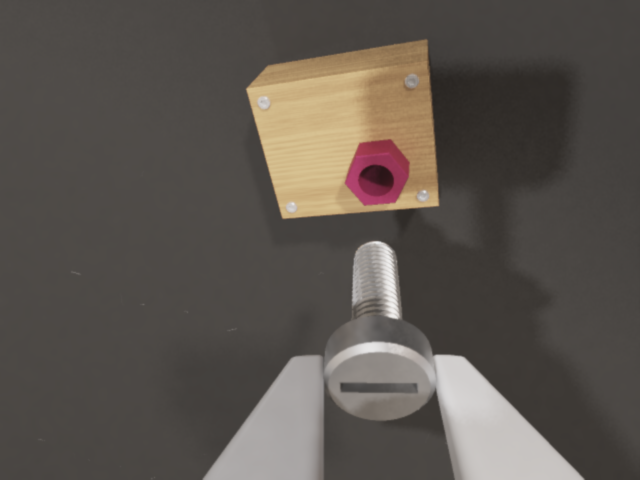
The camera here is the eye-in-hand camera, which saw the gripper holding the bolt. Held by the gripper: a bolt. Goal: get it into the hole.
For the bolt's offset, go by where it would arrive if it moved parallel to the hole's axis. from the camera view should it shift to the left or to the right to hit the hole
to the left
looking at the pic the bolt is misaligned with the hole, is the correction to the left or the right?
to the left
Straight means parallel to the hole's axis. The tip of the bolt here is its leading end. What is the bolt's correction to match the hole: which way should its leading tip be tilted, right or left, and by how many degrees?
Right, 5 degrees
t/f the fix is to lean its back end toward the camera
false
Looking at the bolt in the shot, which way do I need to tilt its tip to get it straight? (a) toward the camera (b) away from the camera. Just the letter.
a
